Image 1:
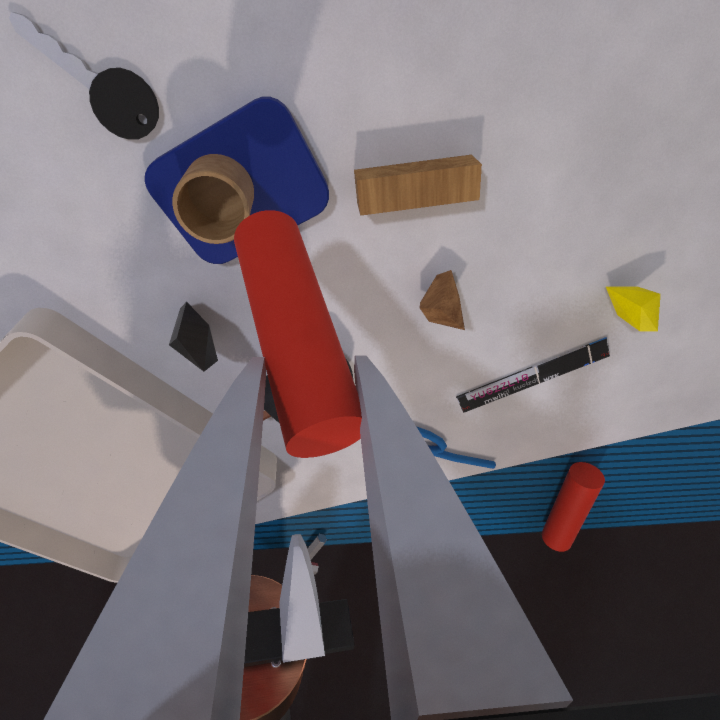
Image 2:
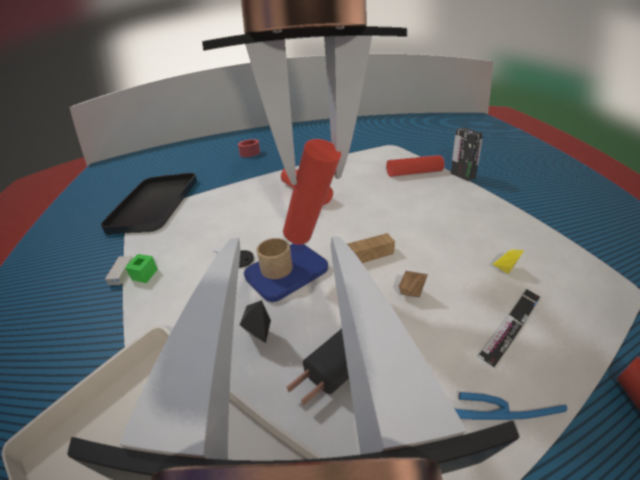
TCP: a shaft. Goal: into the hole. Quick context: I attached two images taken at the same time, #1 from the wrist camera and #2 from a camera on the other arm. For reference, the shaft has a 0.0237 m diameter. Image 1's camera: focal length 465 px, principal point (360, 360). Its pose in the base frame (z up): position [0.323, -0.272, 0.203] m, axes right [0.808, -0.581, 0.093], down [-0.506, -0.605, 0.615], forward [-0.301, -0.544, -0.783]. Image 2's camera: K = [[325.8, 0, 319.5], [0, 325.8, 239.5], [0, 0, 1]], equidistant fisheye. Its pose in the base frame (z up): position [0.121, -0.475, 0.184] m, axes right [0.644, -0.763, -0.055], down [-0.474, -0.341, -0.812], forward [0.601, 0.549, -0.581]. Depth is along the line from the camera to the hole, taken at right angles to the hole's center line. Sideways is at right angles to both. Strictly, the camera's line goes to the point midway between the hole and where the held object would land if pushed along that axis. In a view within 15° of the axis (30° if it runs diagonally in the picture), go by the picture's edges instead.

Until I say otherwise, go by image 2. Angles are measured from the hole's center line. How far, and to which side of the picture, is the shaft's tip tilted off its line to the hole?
14° to the left
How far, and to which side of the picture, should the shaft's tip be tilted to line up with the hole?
14° to the right
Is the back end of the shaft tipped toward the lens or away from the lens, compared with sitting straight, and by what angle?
Toward the lens, 18°
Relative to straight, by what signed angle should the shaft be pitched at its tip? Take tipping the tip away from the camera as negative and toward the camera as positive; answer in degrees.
+18°
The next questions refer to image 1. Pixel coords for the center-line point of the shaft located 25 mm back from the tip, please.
(282, 287)
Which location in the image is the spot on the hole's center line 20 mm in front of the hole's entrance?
(202, 230)
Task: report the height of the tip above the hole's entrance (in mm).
14
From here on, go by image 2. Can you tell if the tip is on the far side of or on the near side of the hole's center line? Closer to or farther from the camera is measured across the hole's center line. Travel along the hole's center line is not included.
Near side
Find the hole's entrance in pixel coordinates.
(272, 247)
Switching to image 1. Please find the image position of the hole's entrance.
(211, 209)
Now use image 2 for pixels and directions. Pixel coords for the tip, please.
(297, 232)
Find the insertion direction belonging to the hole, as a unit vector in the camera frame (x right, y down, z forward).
[0.05, 0.81, 0.58]
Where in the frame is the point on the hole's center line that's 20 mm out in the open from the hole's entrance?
(269, 227)
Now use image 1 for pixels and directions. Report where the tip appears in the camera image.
(267, 237)
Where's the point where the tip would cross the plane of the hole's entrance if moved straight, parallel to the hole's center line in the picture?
(269, 222)
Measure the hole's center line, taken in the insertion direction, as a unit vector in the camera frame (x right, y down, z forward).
[-0.09, -0.62, 0.78]
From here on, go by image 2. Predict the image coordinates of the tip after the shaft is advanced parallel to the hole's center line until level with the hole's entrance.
(298, 246)
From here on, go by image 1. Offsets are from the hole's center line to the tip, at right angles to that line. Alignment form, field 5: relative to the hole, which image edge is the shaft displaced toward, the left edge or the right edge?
Right edge
